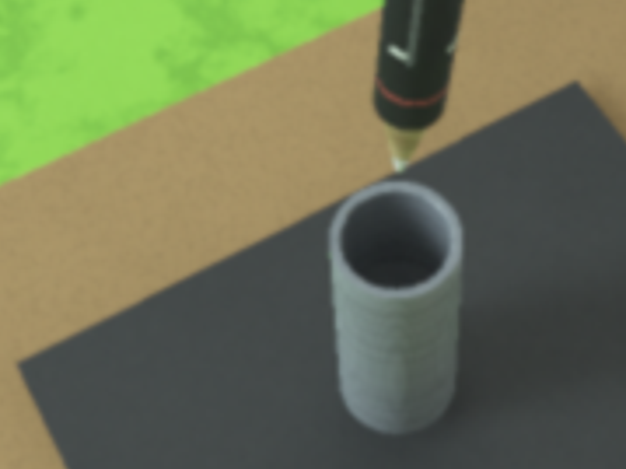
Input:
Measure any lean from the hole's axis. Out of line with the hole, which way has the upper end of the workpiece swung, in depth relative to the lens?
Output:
Toward the lens
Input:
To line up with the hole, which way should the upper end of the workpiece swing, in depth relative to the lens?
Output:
Away from the lens
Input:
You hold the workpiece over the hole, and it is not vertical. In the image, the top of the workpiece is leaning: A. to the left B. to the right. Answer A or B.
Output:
B
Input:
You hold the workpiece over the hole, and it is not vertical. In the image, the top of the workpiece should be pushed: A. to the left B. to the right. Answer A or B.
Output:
A
